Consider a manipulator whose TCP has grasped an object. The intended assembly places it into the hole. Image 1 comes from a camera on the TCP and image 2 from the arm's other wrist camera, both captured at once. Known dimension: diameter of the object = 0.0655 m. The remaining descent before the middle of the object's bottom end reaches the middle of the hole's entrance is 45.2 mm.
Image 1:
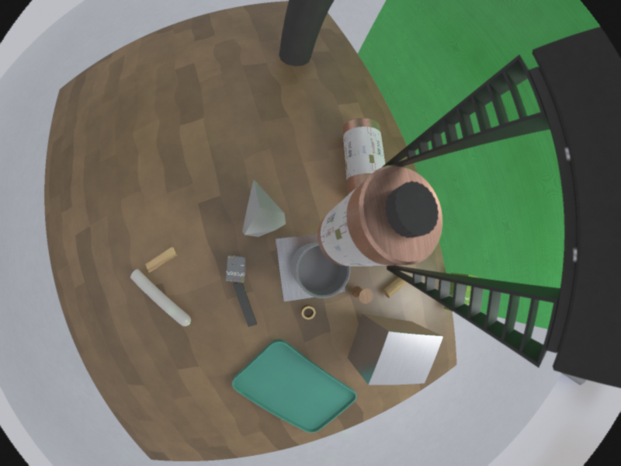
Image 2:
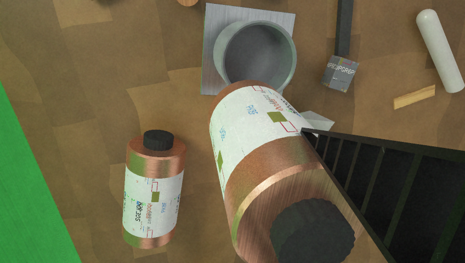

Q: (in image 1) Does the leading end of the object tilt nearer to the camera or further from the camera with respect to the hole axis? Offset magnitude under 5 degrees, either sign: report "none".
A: none

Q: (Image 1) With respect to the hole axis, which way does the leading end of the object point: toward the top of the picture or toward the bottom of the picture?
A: Down

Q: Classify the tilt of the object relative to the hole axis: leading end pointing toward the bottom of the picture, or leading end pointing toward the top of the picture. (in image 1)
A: Down

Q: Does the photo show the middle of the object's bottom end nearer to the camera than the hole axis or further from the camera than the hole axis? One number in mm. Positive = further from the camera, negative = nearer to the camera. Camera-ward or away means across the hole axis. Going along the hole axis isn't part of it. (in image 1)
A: 9

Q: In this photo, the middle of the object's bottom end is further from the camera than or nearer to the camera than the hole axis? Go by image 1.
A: Further

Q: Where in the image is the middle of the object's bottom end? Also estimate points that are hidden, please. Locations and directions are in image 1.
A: (345, 236)

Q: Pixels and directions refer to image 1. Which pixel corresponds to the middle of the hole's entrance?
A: (323, 270)

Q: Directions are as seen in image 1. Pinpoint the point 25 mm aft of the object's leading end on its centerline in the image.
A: (353, 233)

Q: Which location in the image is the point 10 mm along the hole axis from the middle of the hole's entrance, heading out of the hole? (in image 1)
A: (325, 271)

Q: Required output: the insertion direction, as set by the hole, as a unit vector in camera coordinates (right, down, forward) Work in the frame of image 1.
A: [-0.16, 0.06, 0.99]

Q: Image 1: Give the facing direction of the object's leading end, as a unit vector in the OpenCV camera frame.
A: [-0.16, 0.13, 0.98]

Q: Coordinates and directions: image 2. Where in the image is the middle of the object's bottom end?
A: (246, 117)

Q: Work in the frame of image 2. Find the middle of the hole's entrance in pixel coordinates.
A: (260, 62)

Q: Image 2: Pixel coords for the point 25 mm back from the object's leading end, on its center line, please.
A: (253, 130)

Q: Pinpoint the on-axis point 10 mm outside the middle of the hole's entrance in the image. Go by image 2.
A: (262, 64)

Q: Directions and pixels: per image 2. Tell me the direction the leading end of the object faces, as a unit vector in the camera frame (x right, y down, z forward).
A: [-0.18, -0.44, 0.88]

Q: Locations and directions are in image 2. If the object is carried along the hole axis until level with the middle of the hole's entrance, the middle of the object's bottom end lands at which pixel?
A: (236, 102)

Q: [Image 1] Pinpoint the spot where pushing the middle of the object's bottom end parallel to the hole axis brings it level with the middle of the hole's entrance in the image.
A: (334, 238)

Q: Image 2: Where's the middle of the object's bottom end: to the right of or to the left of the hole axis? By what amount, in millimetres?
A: 23 mm left

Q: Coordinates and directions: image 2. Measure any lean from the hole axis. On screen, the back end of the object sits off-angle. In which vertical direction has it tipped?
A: Down

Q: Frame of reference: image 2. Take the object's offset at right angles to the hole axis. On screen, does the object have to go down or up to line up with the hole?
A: Up
